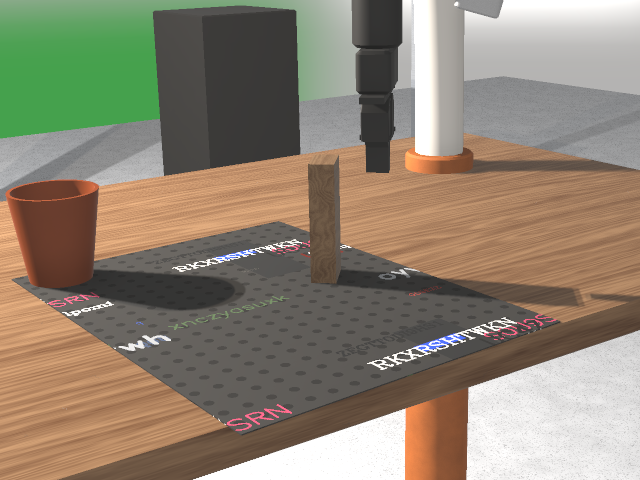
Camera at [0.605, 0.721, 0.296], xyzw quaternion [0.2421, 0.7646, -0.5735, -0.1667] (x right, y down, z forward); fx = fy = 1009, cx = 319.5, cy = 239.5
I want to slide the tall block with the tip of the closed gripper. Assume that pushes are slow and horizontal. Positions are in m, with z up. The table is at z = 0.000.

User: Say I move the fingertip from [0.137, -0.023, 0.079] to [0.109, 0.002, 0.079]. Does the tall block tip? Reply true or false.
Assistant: true
